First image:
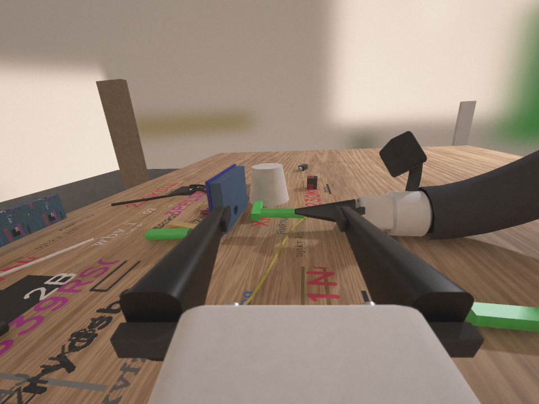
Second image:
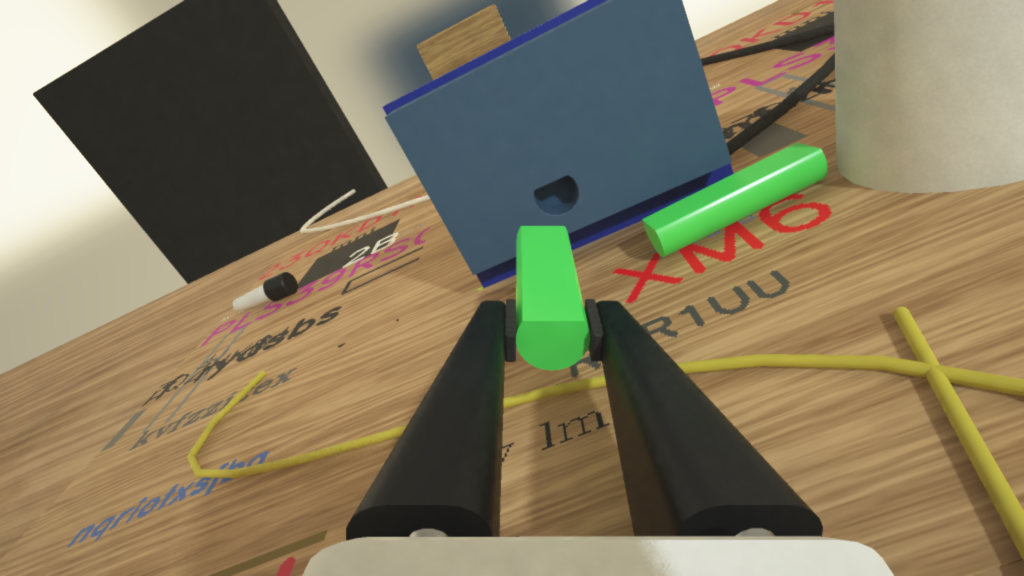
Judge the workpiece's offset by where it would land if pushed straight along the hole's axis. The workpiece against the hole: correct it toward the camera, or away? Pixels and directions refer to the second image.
toward the camera
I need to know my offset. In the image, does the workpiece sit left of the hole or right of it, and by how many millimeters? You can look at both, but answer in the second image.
Left of it, 7 mm
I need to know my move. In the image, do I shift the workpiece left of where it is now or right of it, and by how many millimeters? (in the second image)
Right of it, 7 mm
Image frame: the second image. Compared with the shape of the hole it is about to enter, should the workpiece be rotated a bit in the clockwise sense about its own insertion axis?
No
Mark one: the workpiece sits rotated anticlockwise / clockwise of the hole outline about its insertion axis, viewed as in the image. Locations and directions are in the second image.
clockwise
